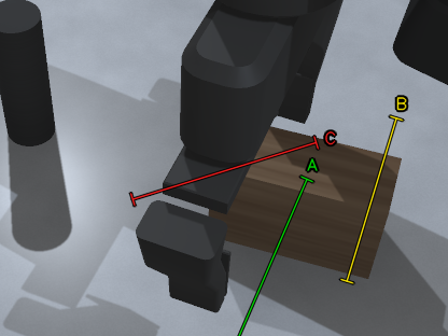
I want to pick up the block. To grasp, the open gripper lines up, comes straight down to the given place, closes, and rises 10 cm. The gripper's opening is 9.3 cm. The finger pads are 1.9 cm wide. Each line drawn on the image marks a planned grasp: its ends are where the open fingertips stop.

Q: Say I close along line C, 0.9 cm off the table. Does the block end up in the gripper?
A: No
